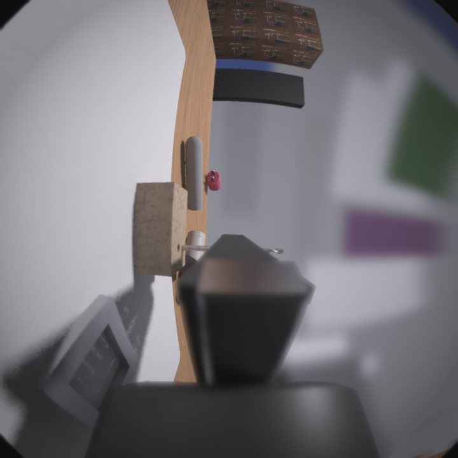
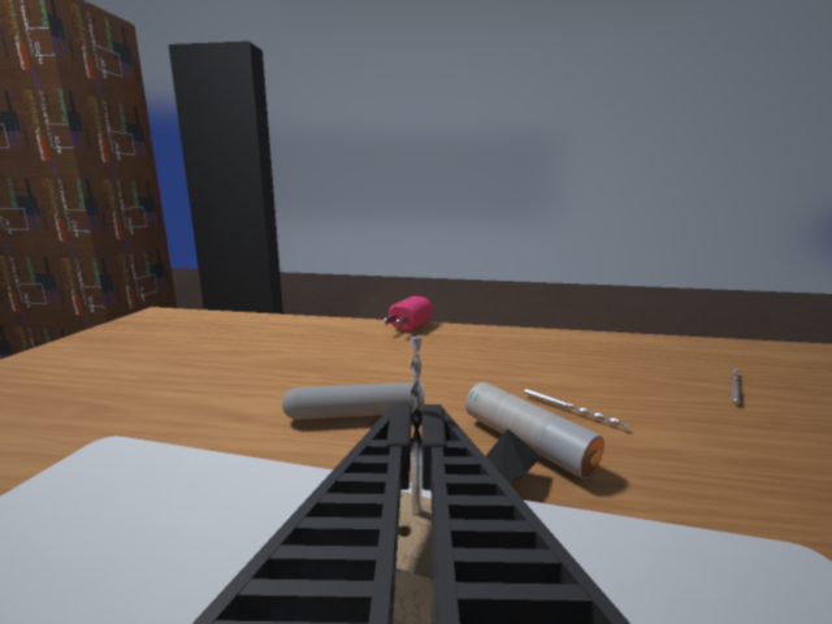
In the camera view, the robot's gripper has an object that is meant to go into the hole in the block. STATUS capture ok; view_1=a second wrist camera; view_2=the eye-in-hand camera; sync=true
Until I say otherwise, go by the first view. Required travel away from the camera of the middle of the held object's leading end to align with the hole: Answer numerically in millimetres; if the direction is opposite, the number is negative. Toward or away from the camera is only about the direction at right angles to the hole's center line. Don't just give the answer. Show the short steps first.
The first view: leading end at (182, 247), hole at (178, 248)
The second view: leading end at (416, 511), hole at (404, 530)
Let g be the gap along the axis, d the offset away from the first view's camera, and s the offset downward in the first view
s ≈ -0.4 mm
In the first view it looks 2.6 mm out along the axis: 0.96 g + 0.27 d = 2.6
In the second view it looks 4.1 mm across the axis (right is positive): 0.49 d + 0.87 s = 4.1
Solving: g = 0.2 mm, d = 9.1 mm
So: -9.1
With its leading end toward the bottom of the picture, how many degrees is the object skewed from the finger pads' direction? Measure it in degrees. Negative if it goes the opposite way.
1
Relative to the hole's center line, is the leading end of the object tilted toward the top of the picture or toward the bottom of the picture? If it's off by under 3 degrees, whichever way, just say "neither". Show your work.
Leading end at (182, 247)
50 mm back along its center line: (264, 250)
If it were straight, that would be at (264, 251)
The difference has a component of 0.9 px toward the top of the picture
At about 1.64 px/mm, that's 0.9 / 1.64 = 0.5 mm
Its back end leans asin(0.5 / 50) = 1° that way, so its leading end points toward the bottom of the picture
So: neither
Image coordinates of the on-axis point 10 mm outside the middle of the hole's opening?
(195, 249)
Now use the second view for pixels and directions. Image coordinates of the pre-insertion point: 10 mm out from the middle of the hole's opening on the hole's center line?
(404, 504)
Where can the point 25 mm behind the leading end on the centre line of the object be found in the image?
(416, 446)
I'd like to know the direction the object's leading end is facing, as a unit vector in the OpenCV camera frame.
[0.01, 0.96, 0.28]
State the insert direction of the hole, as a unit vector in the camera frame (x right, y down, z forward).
[-0.01, 0.96, 0.27]
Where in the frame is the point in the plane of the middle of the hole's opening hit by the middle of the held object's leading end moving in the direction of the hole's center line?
(416, 511)
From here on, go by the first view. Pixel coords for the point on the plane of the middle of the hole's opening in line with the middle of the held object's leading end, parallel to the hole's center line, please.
(182, 247)
